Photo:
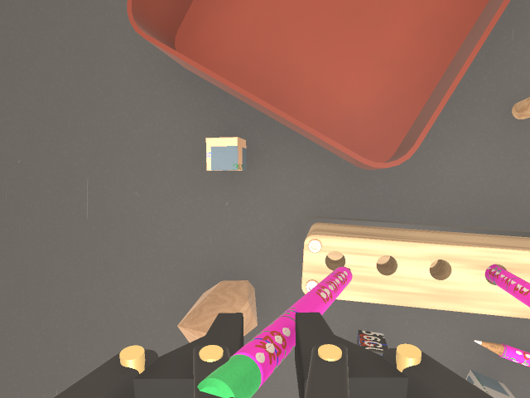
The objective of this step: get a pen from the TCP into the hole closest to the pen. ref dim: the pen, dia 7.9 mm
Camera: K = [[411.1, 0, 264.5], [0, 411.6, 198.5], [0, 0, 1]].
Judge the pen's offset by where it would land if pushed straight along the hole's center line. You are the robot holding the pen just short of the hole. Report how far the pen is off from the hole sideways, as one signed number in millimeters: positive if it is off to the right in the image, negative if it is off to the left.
+6.4 mm
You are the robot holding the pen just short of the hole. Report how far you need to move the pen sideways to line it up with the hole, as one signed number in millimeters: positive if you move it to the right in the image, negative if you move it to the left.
-6.4 mm
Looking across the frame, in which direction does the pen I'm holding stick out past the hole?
To the right.
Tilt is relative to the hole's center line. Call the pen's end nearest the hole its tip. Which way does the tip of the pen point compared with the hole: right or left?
Right
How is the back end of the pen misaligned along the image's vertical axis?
Tilted up
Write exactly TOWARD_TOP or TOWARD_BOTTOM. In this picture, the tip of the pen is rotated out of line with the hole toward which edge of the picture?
TOWARD_BOTTOM
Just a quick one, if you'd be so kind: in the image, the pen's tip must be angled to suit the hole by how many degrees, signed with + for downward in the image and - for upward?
-2°
